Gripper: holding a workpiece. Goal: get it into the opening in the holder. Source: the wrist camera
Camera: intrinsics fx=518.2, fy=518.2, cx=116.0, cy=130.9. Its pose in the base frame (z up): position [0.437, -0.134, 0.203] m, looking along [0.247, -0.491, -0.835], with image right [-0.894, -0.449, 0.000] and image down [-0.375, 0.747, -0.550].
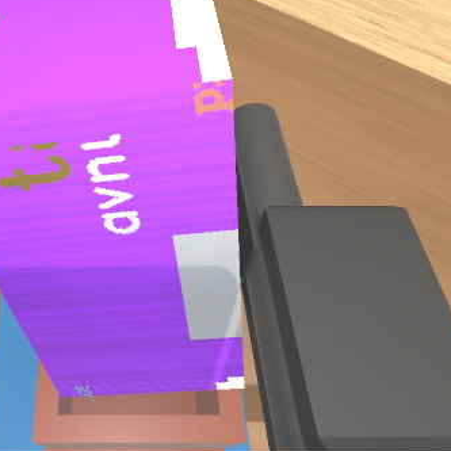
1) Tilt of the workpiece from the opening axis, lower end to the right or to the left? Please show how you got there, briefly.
Lower end at [148, 309]
50 mm back along its center line: [105, 140]
If it were straight, that would be at [167, 214]
The difference has a component of 58.8 px to the left
At about 6.74 px/mm, that's 58.8 / 6.74 = 8.7 mm
Its top leans asin(8.7 / 50) = 10° that way, so its lower end points to the right
Answer: right

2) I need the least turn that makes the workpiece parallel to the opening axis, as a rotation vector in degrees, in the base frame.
[-10, -16, 0]

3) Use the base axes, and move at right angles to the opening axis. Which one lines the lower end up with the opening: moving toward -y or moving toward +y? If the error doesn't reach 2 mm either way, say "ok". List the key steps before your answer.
Move to the right ≈ -1.8 mm, along [-0.89, -0.45, 0.00]
Move toward the bottom of the picture ≈ 0.0 mm, along [-0.45, 0.89, 0.00]
y: -1.8 × -0.45 + 0.0 × 0.89 = 0.8 mm
Answer: ok

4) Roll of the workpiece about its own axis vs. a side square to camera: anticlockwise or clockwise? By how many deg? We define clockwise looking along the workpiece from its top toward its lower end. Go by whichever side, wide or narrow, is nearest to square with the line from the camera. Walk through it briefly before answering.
Across its lower end, its midline runs from [69, 314] to [230, 303]
Square to the camera, that would run from [69, 329] to [226, 288]
So it's rolled about 12° clockwise
Answer: clockwise, 12°

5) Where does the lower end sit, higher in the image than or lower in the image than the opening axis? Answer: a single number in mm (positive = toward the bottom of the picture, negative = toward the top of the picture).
0.0

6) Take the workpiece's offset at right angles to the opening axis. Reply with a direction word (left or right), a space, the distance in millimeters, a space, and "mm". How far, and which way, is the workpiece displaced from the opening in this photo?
right 1.8 mm

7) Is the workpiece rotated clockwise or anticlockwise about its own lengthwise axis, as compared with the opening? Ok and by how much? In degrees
0°

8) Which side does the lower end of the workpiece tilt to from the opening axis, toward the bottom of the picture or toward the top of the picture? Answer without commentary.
down

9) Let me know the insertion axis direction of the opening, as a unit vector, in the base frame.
[0.00, 0.00, -1.00]

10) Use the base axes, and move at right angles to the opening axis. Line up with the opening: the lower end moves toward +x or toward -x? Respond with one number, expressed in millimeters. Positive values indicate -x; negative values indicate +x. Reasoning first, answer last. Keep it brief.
Move to the right ≈ -1.8 mm, along [-0.89, -0.45, 0.00]
Move toward the bottom of the picture ≈ 0.0 mm, along [-0.45, 0.89, 0.00]
x: -1.8 × -0.89 + 0.0 × -0.45 = 1.6 mm
Answer: -1.6
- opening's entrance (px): [137, 330]
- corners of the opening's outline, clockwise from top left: [66, 257], [205, 257], [220, 415], [57, 415]
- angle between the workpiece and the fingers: 97°
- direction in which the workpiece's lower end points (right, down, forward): [0.17, 0.75, 0.64]
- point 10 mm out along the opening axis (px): [138, 320]

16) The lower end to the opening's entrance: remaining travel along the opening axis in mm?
Can't tell exactly when looking along the axis: about 14 to 29 mm. A side view would help.
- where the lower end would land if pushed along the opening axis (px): [144, 330]
